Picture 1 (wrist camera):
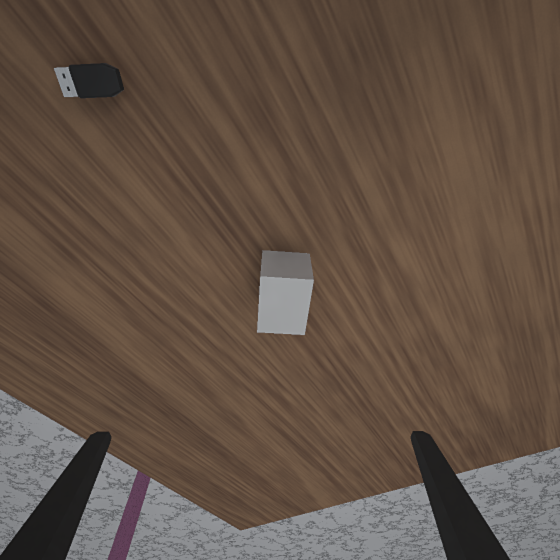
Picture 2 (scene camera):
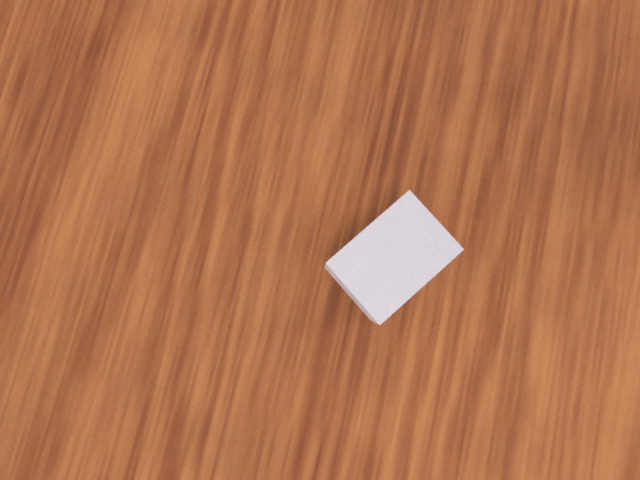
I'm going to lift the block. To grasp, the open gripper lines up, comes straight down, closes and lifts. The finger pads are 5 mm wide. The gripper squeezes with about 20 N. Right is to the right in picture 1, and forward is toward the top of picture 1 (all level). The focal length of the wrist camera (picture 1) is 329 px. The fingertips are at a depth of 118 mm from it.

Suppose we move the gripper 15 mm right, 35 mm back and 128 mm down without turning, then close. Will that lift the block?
Yes.
